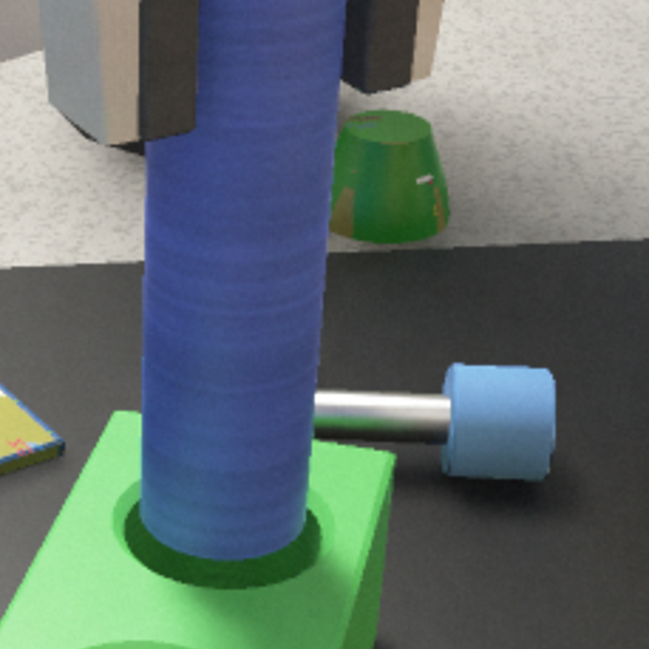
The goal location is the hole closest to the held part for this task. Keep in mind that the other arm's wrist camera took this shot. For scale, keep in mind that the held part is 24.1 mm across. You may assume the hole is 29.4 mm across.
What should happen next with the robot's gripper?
Move the held part 2.5 mm away from the camera. Then push it straight in.
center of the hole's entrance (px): (223, 521)
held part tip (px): (222, 510)
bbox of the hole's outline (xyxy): [124, 466, 323, 581]
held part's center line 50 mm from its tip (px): (237, 195)
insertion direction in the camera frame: [0.01, 0.85, 0.53]
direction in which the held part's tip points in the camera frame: [0.01, 0.85, 0.53]
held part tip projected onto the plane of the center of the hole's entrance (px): (221, 530)
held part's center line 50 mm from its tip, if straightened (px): (237, 195)
